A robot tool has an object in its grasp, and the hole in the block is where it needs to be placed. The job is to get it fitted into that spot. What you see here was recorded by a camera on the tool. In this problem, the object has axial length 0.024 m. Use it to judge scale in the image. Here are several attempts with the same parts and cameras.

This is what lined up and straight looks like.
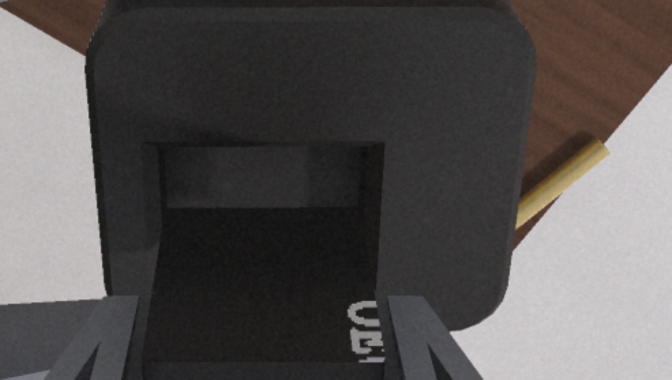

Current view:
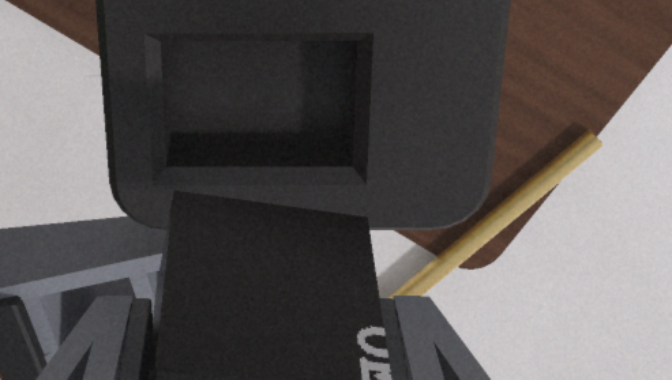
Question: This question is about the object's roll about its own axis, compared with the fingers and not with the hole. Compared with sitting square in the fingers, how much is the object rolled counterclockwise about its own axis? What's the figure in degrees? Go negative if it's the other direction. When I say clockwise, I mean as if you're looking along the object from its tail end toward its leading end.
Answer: -11
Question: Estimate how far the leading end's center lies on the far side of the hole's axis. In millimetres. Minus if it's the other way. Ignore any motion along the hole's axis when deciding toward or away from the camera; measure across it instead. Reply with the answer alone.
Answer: 7.9
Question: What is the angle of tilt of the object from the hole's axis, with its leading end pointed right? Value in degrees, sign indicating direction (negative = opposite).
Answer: 0
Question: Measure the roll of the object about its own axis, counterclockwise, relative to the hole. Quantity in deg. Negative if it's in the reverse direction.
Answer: -11
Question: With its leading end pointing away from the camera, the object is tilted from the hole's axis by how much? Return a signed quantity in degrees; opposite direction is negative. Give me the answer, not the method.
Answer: -10
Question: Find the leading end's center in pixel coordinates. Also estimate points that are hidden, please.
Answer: [259, 250]
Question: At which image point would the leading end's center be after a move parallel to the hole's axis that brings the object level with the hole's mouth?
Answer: [259, 165]

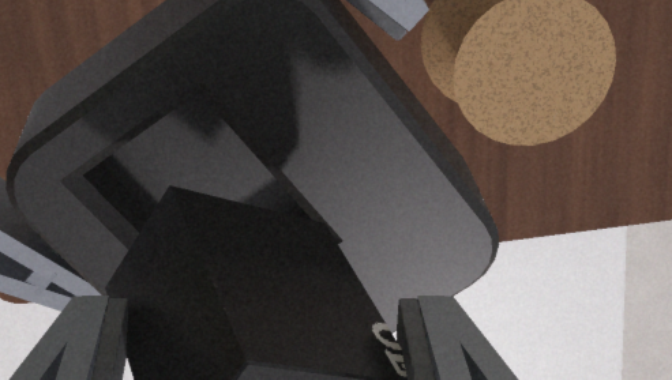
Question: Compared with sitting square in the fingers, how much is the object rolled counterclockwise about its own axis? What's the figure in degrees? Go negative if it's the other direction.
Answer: -33
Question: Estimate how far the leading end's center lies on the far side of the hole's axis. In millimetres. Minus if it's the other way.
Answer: -1.2
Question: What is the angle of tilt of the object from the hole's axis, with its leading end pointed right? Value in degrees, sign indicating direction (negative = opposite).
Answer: -19
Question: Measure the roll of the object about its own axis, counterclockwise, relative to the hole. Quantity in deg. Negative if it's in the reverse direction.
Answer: 22
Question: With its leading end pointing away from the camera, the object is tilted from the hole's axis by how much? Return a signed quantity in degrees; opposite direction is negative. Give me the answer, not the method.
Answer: -10
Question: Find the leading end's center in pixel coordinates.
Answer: [217, 252]
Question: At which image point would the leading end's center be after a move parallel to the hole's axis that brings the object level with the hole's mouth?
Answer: [217, 203]

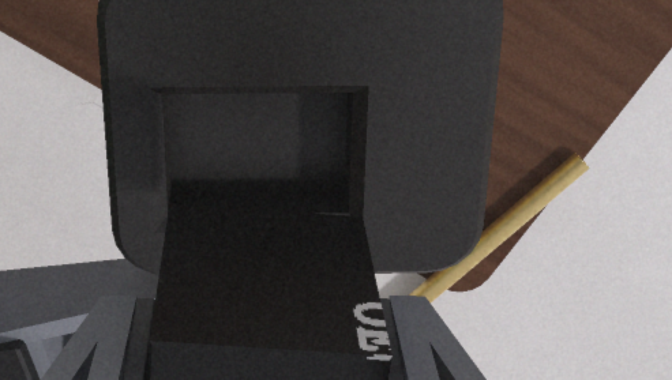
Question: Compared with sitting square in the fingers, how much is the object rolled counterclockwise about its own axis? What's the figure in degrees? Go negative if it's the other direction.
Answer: -5
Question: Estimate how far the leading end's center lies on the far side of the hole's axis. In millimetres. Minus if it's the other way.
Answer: 2.3
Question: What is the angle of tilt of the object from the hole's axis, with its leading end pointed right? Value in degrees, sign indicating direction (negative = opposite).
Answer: 0
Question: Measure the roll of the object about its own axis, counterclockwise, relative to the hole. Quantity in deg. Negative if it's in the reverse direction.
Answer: -5
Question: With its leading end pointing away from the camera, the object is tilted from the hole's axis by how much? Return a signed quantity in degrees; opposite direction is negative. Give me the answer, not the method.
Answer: 0
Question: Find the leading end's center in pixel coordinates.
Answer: [260, 264]
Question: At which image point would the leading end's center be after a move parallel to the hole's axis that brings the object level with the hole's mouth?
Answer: [258, 176]

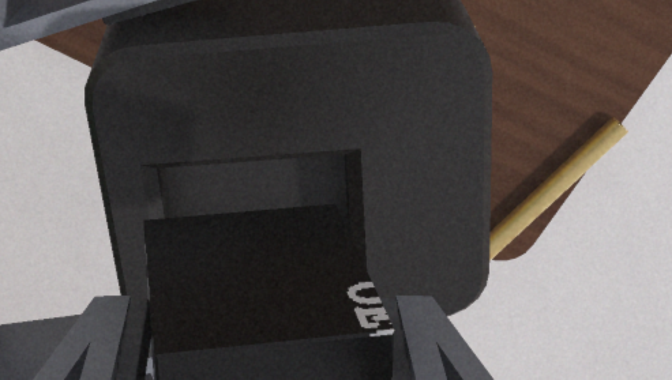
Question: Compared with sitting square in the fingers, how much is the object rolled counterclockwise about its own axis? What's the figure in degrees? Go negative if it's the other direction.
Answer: 0
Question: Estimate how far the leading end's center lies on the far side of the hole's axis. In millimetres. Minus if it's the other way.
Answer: -6.8
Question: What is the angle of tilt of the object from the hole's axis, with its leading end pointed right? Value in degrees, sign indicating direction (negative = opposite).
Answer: -9
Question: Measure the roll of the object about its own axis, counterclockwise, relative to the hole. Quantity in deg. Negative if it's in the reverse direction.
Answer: -5
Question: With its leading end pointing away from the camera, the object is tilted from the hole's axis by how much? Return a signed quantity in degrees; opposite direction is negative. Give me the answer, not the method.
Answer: 5
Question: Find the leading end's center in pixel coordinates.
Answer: [241, 267]
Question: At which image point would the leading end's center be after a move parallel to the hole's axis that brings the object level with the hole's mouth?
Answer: [244, 183]
